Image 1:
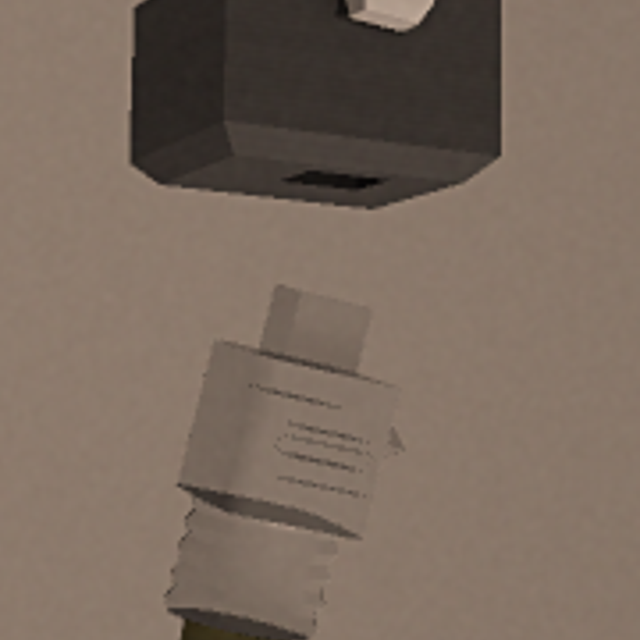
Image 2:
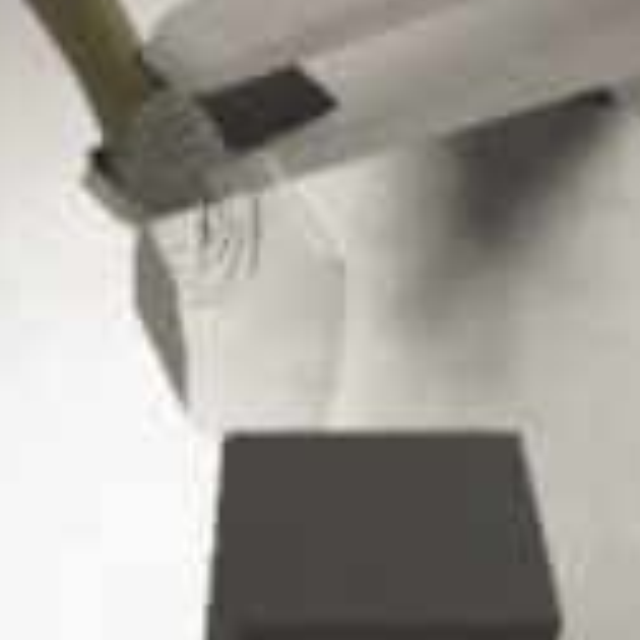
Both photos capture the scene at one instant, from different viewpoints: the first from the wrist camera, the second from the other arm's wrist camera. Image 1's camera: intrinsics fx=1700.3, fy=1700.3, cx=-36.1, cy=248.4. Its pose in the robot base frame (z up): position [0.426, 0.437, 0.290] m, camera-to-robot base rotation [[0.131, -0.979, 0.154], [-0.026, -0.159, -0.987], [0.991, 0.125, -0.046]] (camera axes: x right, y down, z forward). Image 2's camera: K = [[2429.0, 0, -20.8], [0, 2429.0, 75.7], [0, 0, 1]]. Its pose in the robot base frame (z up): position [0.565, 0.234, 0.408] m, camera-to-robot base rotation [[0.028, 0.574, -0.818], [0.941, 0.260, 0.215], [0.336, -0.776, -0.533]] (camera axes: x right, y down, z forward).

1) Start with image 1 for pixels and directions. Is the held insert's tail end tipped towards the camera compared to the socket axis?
No
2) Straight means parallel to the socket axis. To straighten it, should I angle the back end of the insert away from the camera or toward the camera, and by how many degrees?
Toward the camera, 8 degrees
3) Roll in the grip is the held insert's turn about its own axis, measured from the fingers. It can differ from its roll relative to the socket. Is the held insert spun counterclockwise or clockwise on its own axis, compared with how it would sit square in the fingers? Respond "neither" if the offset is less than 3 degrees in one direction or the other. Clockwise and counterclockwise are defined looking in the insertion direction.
Clockwise
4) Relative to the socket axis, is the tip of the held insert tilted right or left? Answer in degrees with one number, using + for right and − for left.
13
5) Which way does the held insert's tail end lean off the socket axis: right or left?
Left
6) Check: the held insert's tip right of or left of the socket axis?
Left
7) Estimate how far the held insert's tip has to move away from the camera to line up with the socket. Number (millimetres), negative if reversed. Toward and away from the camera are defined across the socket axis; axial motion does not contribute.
-5
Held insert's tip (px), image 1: (324, 296)
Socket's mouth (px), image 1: (334, 180)
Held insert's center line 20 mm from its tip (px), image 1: (264, 524)
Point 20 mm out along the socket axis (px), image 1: (330, 424)
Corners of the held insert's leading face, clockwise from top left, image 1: (275, 283), (345, 301), (373, 308), (301, 290)
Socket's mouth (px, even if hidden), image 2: (385, 528)
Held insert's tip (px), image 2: (295, 402)
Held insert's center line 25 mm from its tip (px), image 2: (181, 192)
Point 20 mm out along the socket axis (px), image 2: (348, 304)
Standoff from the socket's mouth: 9 mm
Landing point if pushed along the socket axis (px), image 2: (310, 507)
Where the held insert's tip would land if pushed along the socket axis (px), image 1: (325, 193)
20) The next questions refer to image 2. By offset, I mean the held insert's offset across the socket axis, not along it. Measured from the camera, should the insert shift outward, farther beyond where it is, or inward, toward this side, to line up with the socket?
Outward
